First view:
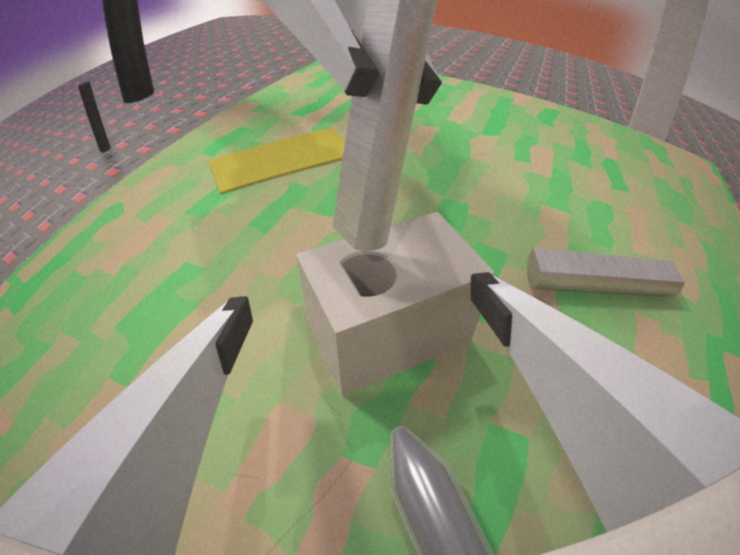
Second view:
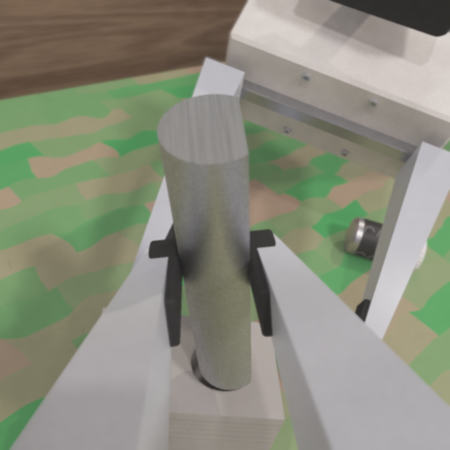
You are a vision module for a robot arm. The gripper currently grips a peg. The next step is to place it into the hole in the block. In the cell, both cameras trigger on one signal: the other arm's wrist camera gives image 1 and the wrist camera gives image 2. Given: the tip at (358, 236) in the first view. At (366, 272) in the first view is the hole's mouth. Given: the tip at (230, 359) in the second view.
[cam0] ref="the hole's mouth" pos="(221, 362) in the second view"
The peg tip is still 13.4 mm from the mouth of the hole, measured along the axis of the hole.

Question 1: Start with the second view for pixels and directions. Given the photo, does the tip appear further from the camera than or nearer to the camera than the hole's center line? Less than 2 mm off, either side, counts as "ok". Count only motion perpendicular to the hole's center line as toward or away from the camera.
nearer
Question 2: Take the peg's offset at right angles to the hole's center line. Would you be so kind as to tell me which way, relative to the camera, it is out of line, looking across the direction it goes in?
Toward the camera
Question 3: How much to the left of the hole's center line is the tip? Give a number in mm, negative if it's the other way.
-2.7
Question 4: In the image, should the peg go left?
Yes
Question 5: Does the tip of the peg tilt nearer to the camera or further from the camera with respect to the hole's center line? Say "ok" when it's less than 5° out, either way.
further
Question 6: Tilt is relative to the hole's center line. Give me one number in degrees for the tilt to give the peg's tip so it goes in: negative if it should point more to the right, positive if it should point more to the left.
+11°
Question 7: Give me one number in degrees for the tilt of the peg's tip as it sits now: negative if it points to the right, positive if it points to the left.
-11°
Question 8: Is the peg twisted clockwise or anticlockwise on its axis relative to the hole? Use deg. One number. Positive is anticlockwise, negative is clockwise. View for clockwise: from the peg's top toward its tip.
3
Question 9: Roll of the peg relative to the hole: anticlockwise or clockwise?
anticlockwise
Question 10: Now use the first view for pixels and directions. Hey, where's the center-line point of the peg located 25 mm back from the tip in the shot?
(368, 176)
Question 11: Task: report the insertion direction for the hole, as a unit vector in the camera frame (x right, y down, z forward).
[-0.01, 0.69, 0.72]
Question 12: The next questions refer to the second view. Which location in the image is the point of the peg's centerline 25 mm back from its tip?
(227, 324)
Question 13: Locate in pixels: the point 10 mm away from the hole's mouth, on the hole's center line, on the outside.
(226, 347)
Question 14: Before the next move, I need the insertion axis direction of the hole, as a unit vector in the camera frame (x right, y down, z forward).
[-0.20, 0.76, 0.62]
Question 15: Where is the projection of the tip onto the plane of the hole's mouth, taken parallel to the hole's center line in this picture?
(222, 380)
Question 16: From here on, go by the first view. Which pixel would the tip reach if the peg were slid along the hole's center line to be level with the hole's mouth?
(358, 260)
